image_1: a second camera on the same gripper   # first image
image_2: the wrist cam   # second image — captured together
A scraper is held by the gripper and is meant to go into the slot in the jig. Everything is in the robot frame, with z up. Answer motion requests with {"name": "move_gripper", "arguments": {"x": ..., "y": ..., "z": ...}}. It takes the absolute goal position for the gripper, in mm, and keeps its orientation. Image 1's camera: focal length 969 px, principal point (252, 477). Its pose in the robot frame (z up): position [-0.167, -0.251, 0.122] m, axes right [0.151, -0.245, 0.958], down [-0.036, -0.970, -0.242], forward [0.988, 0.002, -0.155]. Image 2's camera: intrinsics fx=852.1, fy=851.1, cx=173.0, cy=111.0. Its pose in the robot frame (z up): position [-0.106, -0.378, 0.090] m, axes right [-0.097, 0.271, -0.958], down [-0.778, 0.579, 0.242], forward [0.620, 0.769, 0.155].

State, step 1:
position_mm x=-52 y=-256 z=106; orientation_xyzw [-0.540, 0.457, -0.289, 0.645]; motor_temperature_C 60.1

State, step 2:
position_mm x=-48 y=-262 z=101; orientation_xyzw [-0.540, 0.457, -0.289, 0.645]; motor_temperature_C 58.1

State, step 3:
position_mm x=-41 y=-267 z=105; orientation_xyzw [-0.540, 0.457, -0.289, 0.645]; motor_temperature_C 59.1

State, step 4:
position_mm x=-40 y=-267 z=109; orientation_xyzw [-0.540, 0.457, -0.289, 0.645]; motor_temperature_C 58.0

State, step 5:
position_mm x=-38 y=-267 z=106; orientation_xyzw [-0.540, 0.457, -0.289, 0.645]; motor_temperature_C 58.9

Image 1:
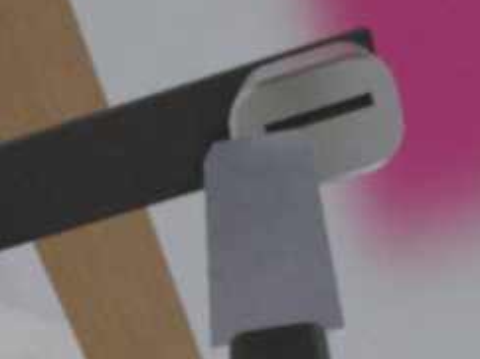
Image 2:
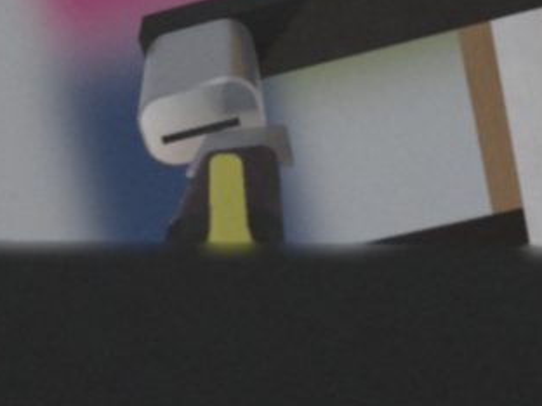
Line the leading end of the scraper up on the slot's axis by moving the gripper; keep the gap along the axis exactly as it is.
{"name": "move_gripper", "arguments": {"x": -38, "y": -267, "z": 120}}
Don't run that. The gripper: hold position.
{"name": "move_gripper", "arguments": {"x": -38, "y": -267, "z": 106}}
